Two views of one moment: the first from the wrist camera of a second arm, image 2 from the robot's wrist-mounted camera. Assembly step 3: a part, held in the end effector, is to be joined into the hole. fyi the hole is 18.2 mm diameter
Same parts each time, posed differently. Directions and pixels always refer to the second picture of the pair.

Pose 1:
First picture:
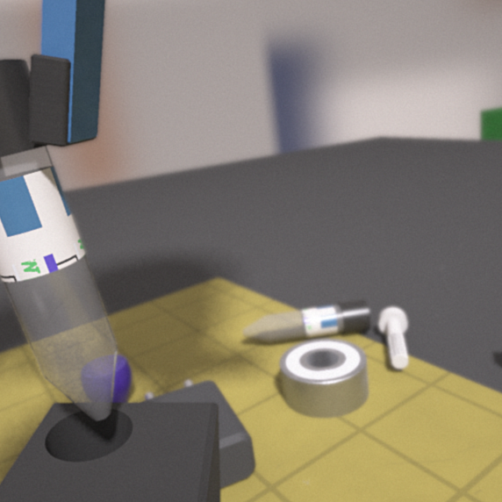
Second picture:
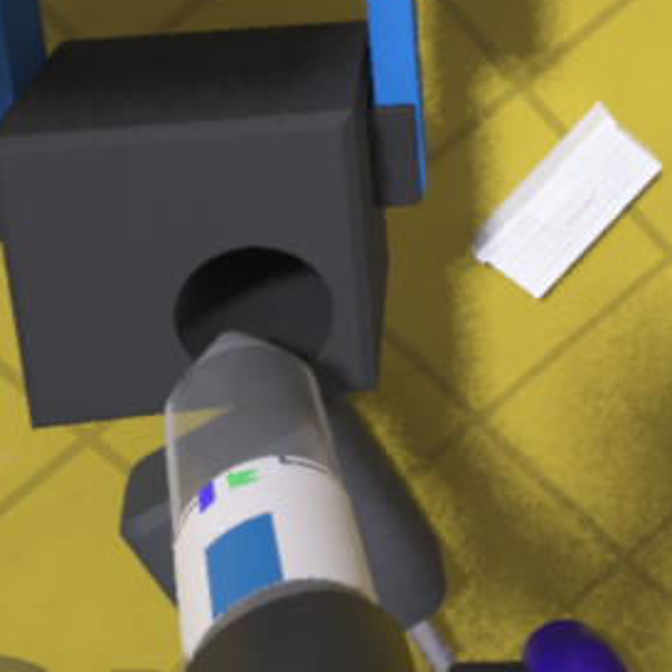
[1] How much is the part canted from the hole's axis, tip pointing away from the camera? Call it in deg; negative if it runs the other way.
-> 5

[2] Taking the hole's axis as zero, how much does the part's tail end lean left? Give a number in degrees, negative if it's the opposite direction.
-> -12

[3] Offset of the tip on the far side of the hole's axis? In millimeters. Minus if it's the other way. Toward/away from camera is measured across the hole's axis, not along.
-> 2.5

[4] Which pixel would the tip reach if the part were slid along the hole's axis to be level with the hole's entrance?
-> (235, 331)

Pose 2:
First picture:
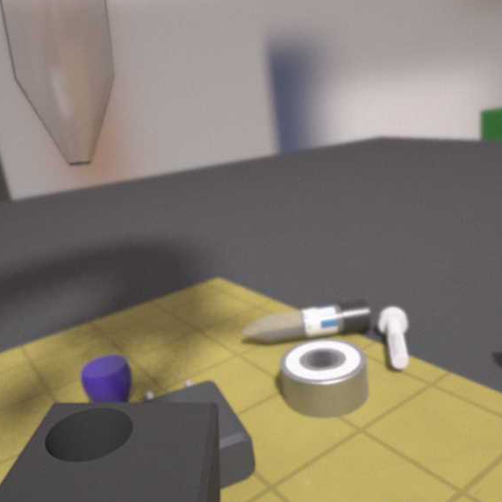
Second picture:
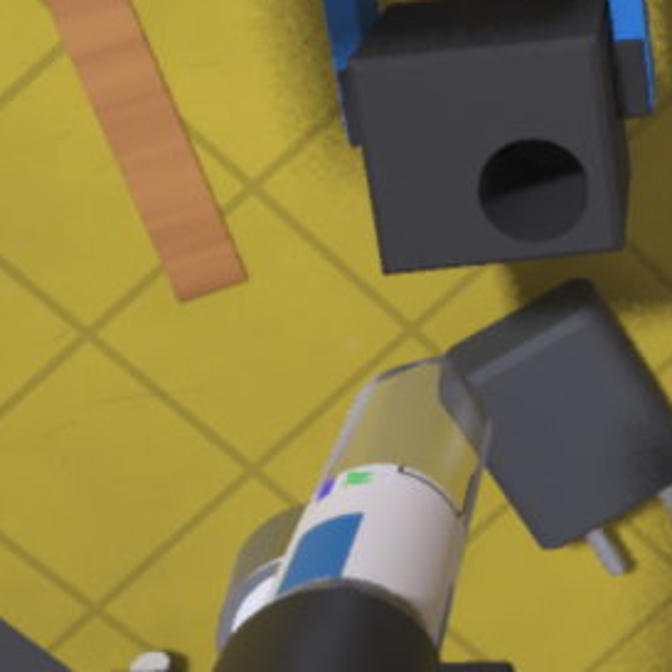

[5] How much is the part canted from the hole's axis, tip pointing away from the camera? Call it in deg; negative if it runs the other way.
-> 4

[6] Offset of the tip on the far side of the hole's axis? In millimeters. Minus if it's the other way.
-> -0.5

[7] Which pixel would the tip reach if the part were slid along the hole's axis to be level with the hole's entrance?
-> (500, 179)

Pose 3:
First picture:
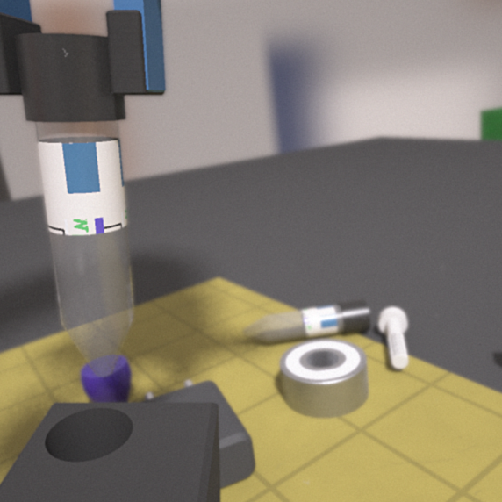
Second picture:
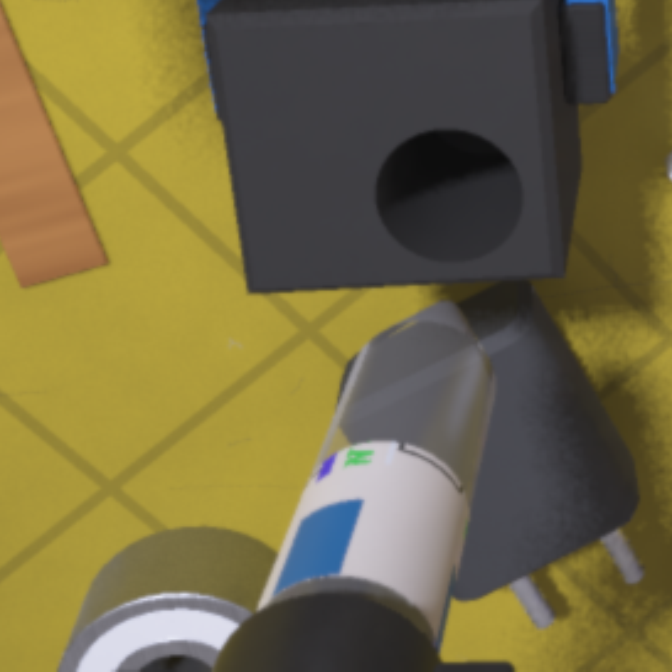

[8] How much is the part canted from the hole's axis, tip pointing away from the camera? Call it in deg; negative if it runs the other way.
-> 0

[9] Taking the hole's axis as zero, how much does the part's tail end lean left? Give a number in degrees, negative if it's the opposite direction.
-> 0

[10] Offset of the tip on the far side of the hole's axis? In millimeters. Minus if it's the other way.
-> 11.2

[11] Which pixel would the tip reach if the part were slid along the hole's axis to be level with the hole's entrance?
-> (455, 282)

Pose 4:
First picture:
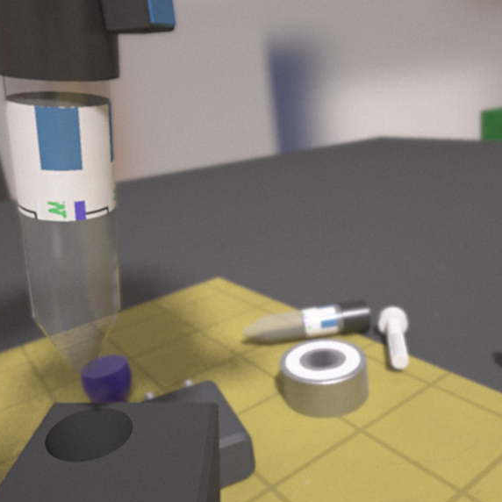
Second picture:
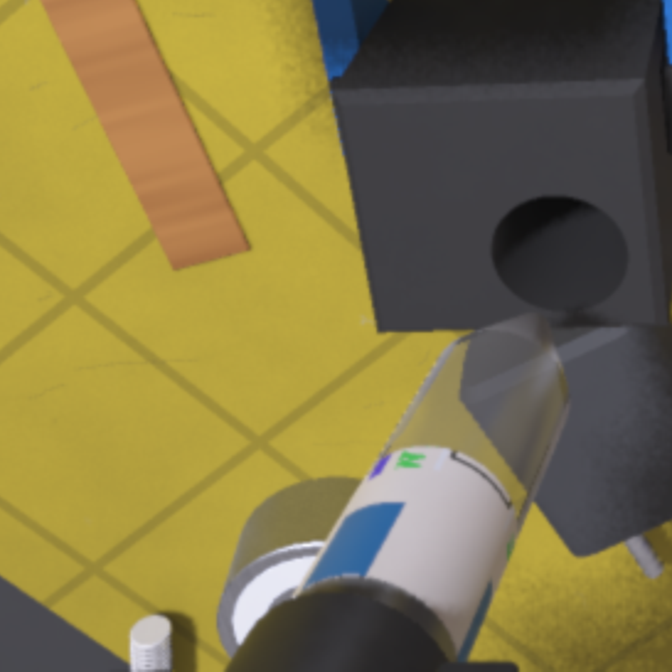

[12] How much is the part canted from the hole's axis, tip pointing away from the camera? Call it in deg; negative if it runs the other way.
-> 6

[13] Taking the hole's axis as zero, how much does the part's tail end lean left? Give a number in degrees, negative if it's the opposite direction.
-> 7

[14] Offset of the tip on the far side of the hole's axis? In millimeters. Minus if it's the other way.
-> -0.7

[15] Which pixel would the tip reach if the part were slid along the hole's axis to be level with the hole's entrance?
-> (555, 248)

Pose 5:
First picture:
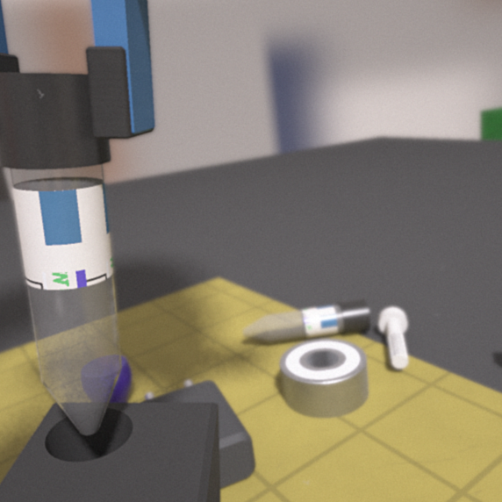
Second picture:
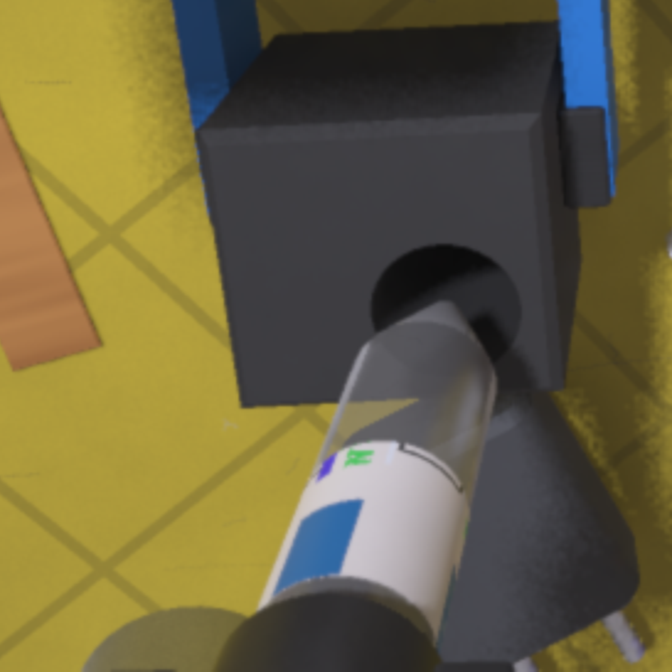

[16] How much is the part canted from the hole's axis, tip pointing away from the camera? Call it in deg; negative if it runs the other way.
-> 0

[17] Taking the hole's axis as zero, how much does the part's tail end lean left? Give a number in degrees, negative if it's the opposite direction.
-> 0

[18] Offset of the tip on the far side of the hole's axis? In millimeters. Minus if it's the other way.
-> 0.0

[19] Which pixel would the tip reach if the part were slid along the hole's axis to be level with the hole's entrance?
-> (446, 311)
